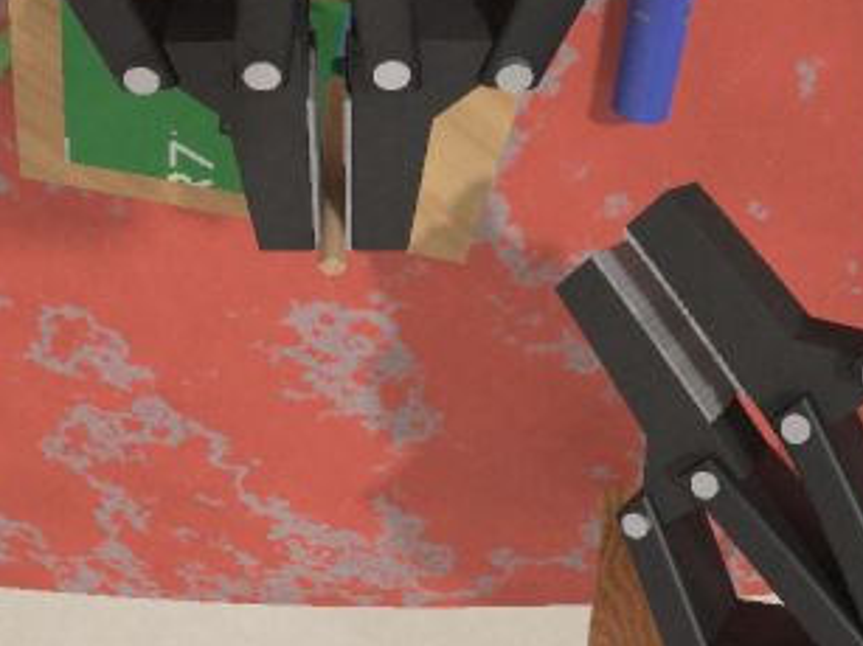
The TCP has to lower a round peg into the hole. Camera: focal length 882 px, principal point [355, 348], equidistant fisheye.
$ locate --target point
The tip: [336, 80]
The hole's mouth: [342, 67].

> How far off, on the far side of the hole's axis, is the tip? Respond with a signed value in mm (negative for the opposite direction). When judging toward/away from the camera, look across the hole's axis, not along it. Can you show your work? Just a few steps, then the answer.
Tip at [336, 80], hole at [342, 67]
Gap along the axis ≈ 4.8 mm
Pushed straight in, it lands at [339, 68]
Its miss has a component of 2.2 px away from the camera
Scale that way ≈ 4.61 px/mm
Offset = 2.2 / 4.61 = 0.5 mm
So: +0.5
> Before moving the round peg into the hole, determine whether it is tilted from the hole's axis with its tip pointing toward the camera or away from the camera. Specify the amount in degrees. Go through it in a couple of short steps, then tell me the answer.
If it were straight, the round peg would be seen about 30° from end-on
It's seen about 41° from end-on
Its tail end leans 41 - 30 = 11° away from the camera, so its tip points toward the camera
So: 11 degrees toward
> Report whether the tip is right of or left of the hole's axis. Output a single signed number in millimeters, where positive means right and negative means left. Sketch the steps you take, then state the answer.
Tip at [336, 80], hole at [342, 67]
Gap along the axis ≈ 4.8 mm
Pushed straight in, it lands at [339, 68]
Its miss has a component of 1.9 px left
Scale that way ≈ 5.35 px/mm
Offset = 1.9 / 5.35 = 0.4 mm
So: -0.4
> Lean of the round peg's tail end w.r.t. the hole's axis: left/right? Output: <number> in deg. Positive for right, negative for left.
+9
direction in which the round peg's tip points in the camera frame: [0.00, -0.85, 0.52]
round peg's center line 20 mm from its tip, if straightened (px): [320, 138]
